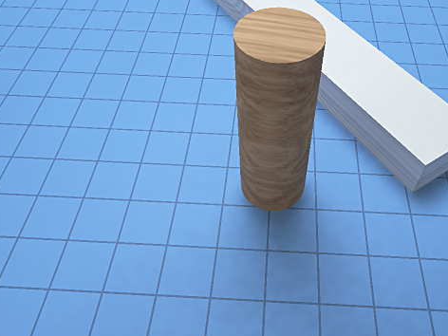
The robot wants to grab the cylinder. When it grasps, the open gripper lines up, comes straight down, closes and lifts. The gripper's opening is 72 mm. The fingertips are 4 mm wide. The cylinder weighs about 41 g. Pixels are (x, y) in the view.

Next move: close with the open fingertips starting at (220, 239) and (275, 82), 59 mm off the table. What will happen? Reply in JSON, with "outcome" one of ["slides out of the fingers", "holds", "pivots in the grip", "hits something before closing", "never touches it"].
{"outcome": "hits something before closing"}
